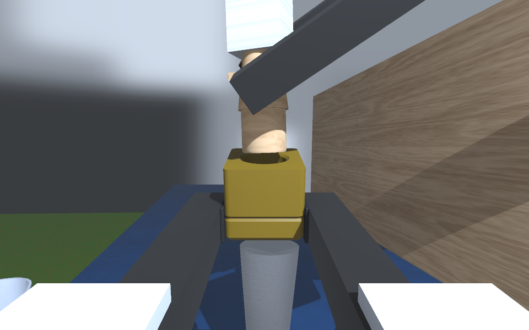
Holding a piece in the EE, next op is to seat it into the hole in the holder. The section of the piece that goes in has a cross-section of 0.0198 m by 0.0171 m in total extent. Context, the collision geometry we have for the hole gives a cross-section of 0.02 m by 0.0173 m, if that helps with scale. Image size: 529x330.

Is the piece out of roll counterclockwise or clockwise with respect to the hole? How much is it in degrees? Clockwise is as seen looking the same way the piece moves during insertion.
clockwise, 20.0°
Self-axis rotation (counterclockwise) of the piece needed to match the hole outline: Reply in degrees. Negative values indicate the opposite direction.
20.0
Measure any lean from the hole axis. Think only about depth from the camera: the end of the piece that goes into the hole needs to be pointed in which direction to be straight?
Away from the camera
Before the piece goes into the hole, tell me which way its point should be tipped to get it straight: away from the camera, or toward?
Away
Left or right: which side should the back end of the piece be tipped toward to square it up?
Right
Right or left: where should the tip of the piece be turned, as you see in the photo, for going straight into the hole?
left
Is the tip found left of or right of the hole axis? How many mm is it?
0 mm
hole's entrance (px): [264, 157]
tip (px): [264, 152]
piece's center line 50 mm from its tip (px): [260, 18]
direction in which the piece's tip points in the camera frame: [0.03, 1.00, 0.07]
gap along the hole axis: 2 mm
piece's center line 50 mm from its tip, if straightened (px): [264, 10]
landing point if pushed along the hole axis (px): [264, 157]
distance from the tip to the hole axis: 0 mm
